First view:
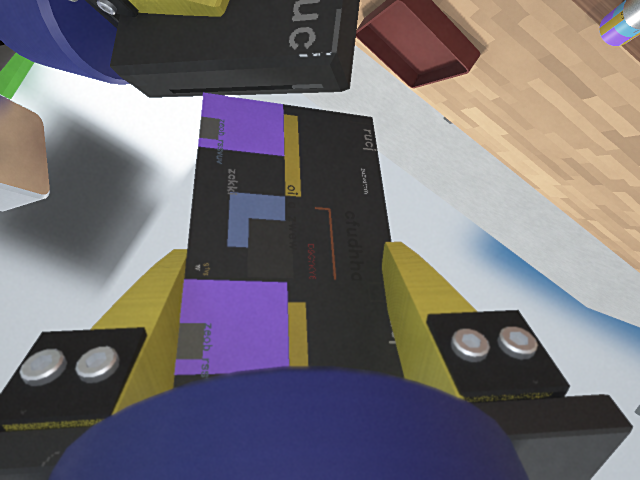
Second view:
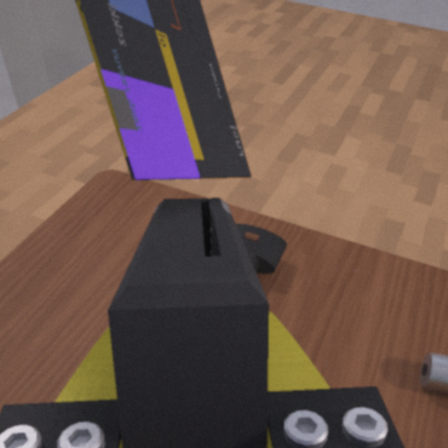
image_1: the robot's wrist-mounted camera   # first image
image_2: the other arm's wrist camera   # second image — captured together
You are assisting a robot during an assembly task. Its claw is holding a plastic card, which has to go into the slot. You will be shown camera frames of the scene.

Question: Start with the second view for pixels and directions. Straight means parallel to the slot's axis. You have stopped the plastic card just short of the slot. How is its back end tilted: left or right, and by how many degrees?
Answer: Left, 15.3°
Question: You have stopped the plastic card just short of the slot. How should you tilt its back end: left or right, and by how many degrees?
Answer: Right, 15.3°
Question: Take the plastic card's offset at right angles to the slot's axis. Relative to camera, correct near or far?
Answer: Near
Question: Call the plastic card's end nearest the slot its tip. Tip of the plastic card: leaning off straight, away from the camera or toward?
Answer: Toward
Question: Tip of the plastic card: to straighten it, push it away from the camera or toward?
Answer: Away
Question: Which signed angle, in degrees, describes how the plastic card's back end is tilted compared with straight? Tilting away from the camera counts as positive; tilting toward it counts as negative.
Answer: +14.4°
